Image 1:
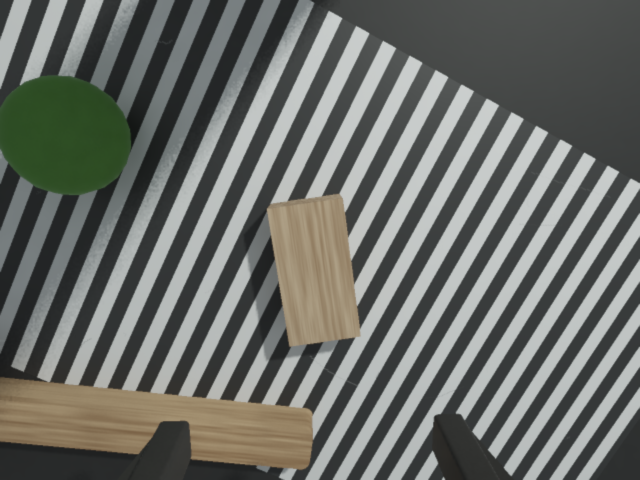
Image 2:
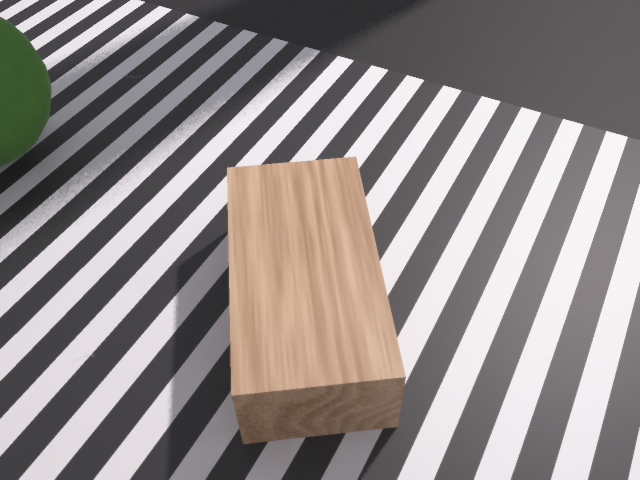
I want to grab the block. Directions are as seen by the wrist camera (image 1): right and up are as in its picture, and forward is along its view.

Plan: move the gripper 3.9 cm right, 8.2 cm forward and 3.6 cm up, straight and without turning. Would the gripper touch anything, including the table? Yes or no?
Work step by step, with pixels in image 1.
Path of the gripper's tip: (312, 435) to (396, 282)
Height above the table: 12.8 cm to 4.2 cm
Nothing is in the way.
Answer: No
